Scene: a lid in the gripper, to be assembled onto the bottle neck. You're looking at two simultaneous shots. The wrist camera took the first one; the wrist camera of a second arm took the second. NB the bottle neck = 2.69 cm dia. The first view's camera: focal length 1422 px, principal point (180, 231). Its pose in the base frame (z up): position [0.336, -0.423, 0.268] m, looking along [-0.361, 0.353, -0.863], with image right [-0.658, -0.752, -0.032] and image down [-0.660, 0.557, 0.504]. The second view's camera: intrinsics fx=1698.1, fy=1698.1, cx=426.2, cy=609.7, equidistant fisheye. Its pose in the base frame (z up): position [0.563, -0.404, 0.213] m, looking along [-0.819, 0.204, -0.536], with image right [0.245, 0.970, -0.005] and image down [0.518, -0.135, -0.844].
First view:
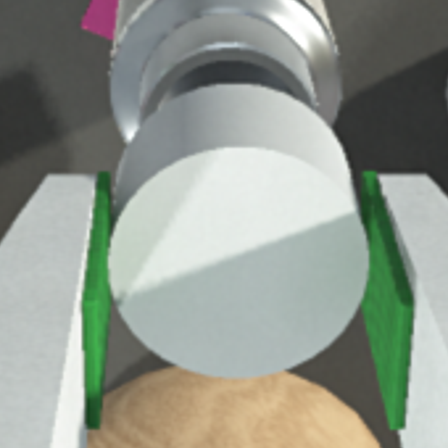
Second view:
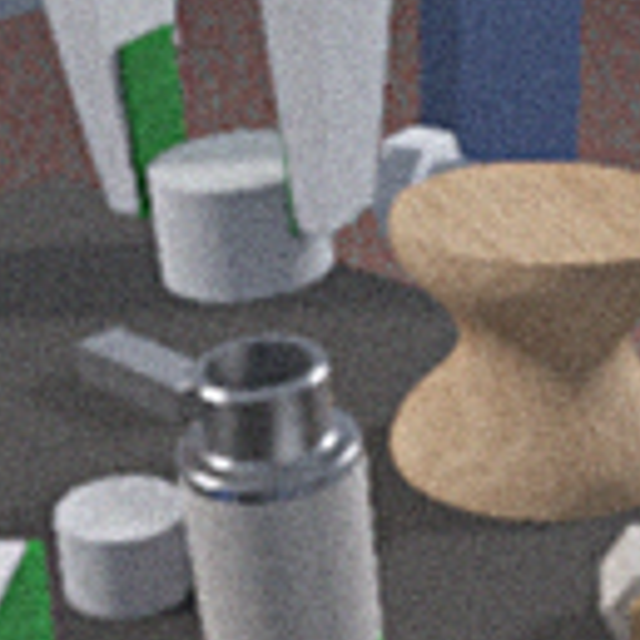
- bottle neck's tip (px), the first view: (228, 130)
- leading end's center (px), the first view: (232, 193)
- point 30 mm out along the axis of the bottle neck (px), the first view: (236, 219)
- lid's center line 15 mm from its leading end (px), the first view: (236, 243)
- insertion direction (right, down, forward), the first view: [0.00, -0.44, 0.90]
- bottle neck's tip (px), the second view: (258, 365)
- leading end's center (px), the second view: (248, 266)
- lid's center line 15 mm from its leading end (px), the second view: (239, 192)
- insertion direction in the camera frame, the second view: [0.07, 0.82, 0.58]
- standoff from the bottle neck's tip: 0.0206 m
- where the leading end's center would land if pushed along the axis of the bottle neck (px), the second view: (260, 363)
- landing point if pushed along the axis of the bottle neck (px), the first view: (228, 134)
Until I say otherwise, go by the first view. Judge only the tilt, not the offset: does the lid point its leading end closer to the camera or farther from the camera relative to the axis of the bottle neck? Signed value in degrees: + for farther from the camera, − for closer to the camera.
0
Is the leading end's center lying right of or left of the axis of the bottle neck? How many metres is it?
0.0002 m left
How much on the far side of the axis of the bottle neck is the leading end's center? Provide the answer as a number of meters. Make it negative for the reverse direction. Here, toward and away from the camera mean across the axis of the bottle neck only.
0.0006
